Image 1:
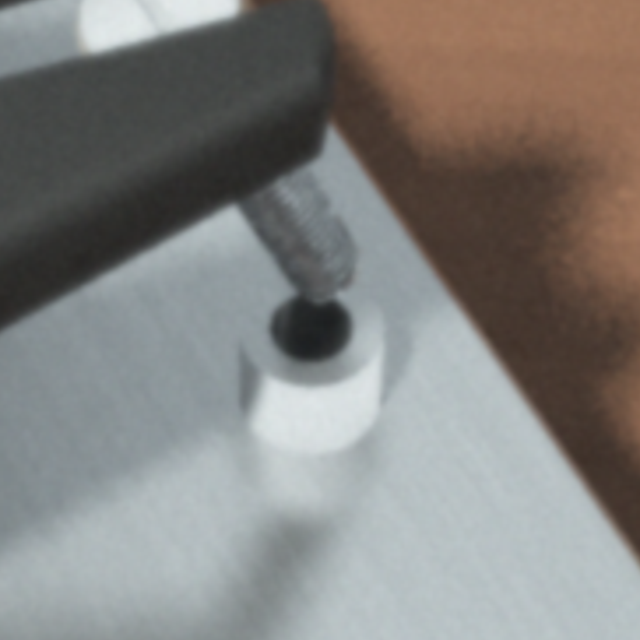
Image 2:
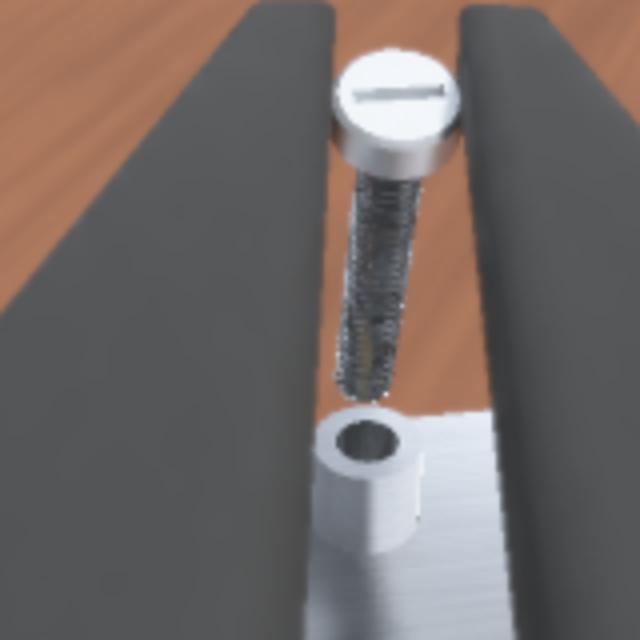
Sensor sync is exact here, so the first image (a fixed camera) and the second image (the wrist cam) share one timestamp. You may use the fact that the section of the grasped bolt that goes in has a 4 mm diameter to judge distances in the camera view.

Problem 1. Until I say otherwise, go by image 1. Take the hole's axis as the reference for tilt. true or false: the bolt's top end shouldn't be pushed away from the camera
false
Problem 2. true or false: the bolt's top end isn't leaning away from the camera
true
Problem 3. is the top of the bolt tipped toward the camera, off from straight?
yes
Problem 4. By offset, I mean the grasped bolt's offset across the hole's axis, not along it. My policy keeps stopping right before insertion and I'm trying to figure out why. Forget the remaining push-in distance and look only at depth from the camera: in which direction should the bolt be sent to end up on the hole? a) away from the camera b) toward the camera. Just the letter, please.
b
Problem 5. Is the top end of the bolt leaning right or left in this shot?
Left.
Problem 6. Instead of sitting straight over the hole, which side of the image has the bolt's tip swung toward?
Right
